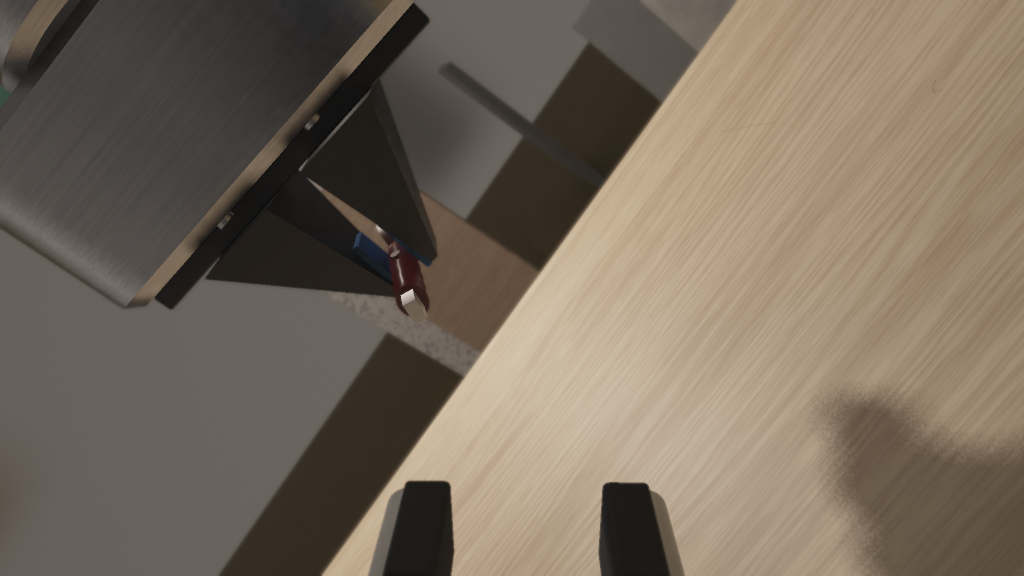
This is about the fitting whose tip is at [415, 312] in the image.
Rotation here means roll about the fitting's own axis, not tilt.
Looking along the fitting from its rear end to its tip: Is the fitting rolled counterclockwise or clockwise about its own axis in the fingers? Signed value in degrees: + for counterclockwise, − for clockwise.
+18

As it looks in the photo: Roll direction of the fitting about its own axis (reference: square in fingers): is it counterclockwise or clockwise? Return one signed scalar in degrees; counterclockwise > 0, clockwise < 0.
-18

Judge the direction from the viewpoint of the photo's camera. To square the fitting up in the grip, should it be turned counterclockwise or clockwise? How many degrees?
18 degrees counterclockwise
